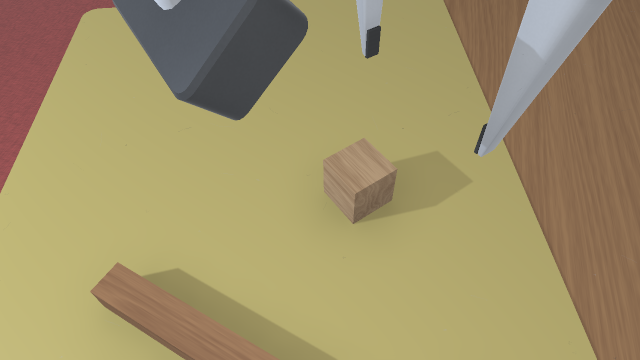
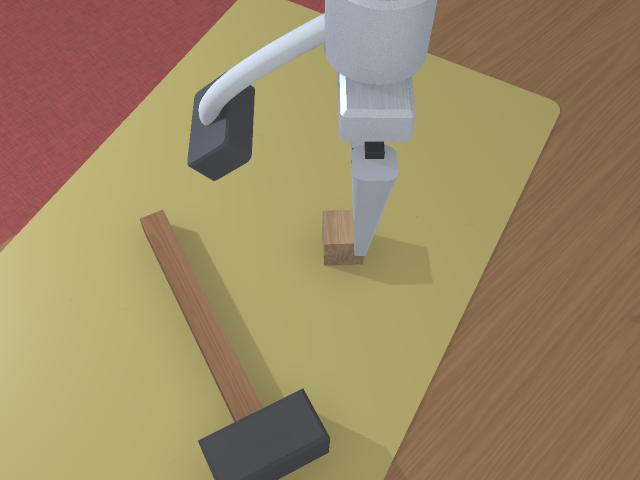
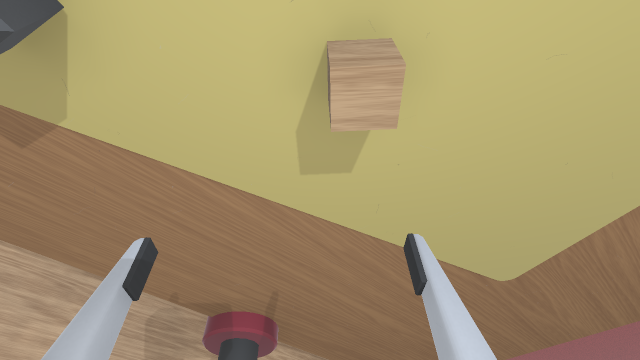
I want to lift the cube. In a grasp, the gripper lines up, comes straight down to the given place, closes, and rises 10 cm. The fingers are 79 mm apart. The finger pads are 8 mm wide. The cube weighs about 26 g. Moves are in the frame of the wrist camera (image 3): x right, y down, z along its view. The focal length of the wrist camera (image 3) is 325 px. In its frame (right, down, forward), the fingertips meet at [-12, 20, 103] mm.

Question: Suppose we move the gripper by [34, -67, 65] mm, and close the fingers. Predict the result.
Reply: It's held firmly, and lifts cleanly.
